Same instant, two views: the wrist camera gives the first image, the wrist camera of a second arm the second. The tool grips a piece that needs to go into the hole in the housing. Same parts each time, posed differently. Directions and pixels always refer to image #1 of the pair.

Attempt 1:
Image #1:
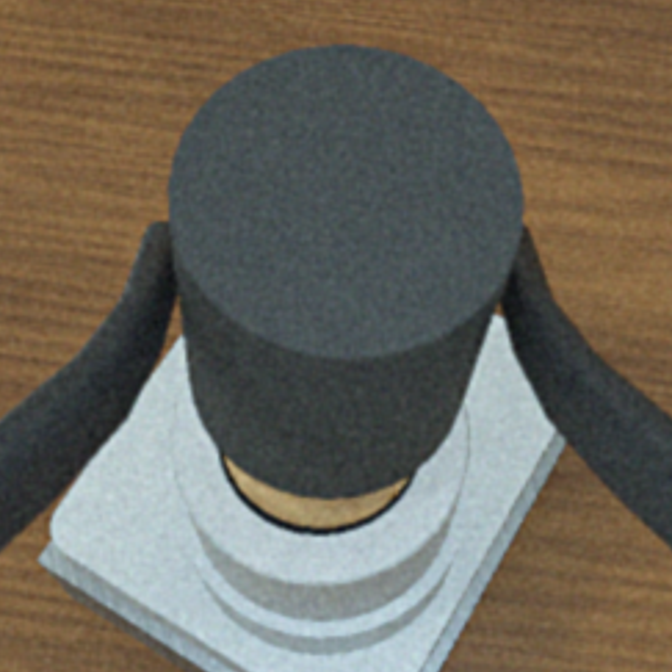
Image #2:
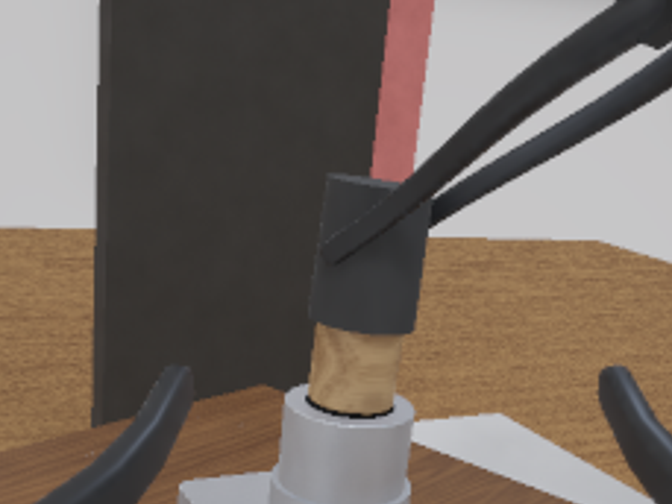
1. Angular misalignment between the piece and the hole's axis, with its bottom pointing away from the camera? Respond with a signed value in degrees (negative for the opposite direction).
+0.3
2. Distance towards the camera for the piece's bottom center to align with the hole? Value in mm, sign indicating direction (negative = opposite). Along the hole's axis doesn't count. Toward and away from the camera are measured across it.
0.0
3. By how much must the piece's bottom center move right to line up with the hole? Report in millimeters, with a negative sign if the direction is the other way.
0.0
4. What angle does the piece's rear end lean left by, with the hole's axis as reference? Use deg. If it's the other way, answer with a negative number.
-2.6

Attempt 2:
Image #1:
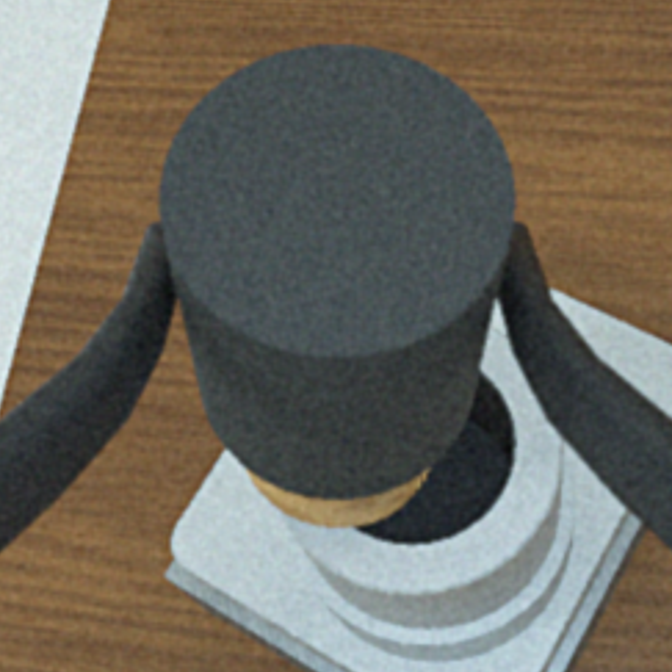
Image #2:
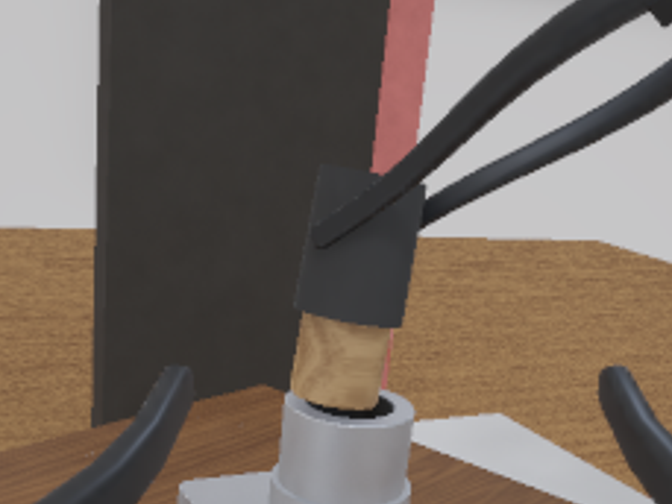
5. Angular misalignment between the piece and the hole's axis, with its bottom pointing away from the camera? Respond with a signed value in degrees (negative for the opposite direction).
+2.7
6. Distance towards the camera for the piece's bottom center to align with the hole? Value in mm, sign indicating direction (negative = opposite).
+3.5
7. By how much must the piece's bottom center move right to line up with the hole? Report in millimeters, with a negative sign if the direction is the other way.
+8.5
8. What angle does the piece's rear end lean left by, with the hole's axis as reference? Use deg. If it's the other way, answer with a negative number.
-7.7

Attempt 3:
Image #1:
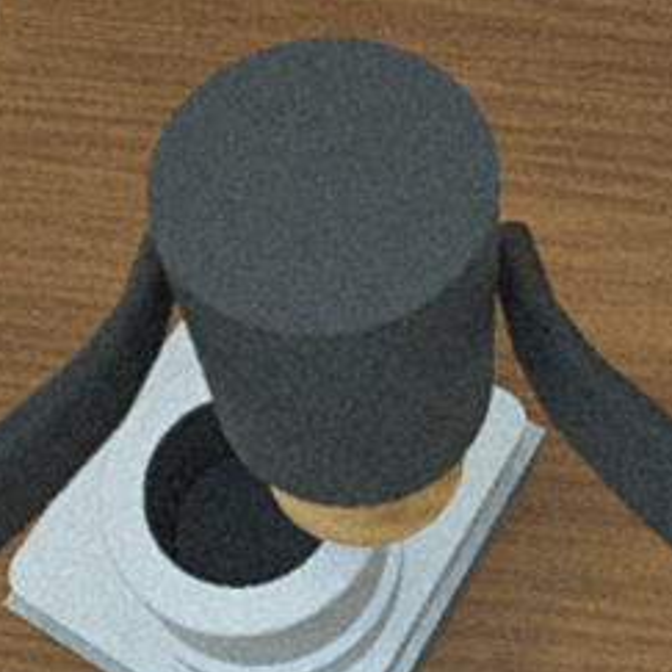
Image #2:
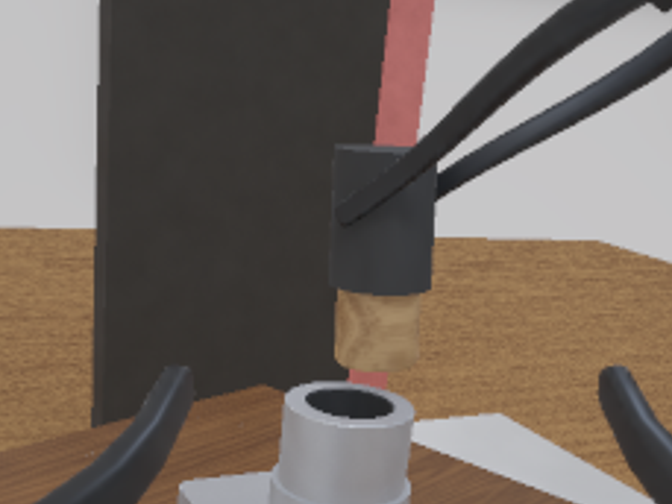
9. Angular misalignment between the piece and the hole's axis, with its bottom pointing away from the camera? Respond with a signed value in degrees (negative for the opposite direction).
-3.9
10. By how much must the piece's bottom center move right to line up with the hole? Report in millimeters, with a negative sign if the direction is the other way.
-16.4
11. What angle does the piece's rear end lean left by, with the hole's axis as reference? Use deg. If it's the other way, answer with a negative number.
+0.6

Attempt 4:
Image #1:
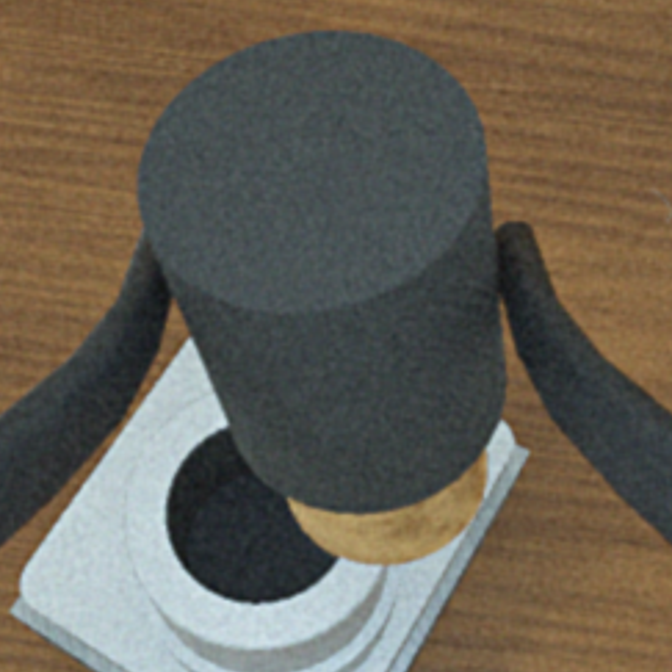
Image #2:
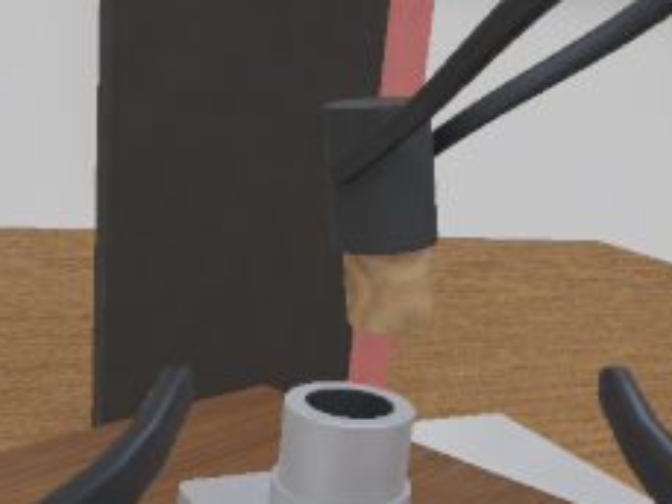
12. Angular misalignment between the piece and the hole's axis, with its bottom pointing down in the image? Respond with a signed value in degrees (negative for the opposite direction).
+7.5
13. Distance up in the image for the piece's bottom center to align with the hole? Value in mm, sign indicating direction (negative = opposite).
+1.3
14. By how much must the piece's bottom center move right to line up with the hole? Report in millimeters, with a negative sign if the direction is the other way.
-17.0
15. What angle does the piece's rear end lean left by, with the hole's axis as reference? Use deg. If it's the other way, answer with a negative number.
+7.8

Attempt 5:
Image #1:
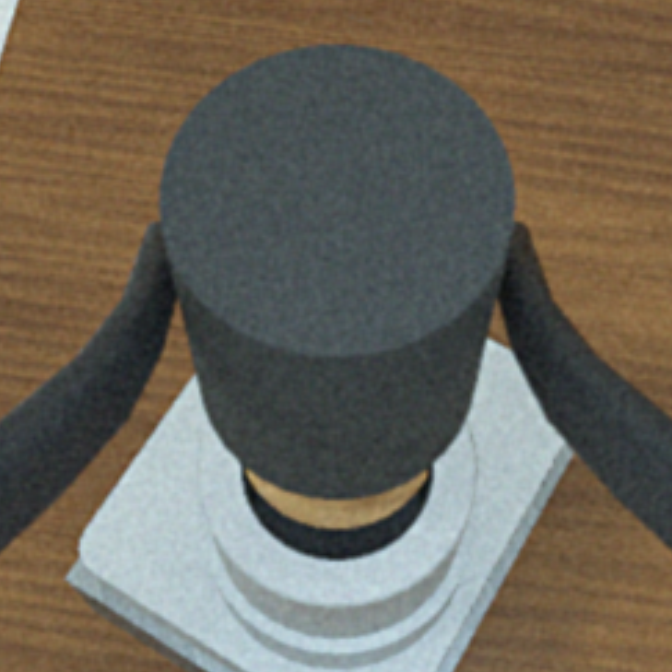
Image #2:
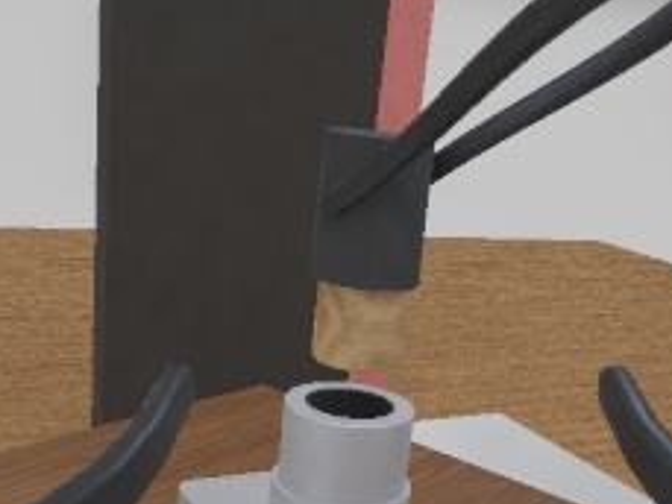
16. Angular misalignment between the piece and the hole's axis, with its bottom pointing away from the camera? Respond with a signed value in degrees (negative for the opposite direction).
0.0
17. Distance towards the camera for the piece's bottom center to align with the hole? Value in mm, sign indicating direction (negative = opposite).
0.0
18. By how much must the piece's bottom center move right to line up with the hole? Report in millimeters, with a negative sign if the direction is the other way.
0.0
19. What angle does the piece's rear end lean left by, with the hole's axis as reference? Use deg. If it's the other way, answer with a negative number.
0.0

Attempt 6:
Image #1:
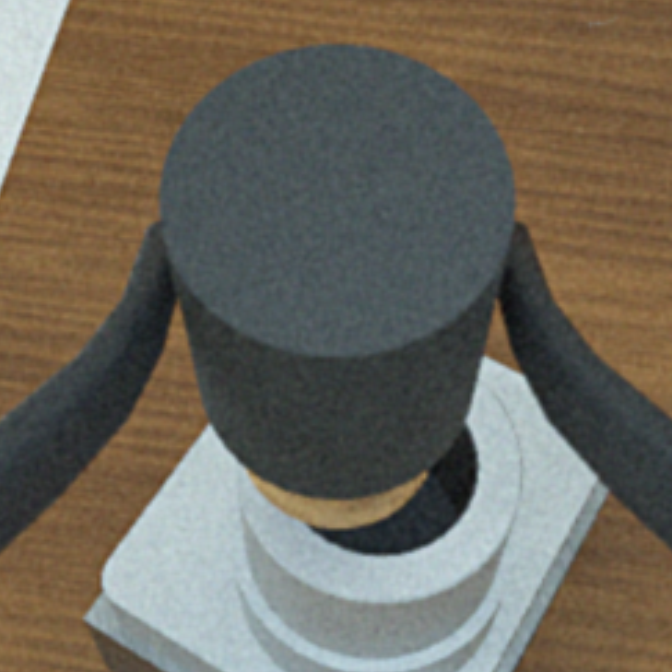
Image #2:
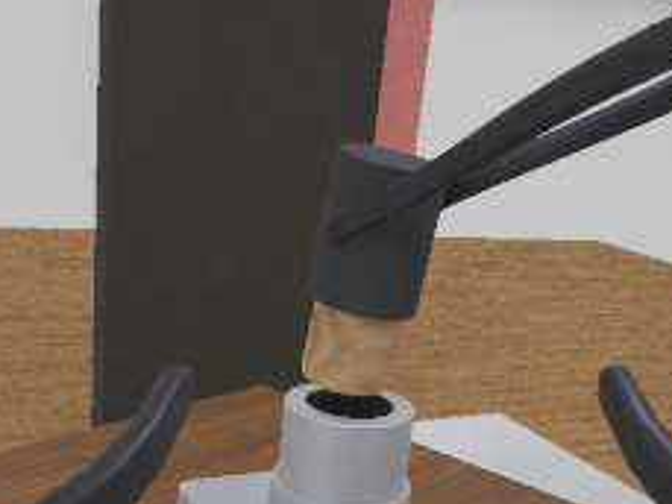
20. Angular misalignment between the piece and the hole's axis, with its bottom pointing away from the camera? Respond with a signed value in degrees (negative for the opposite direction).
+7.5
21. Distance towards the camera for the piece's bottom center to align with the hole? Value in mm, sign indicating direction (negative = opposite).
-0.7
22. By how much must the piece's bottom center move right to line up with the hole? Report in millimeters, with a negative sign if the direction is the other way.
+5.7
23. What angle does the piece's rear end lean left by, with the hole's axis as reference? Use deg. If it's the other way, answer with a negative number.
+0.3
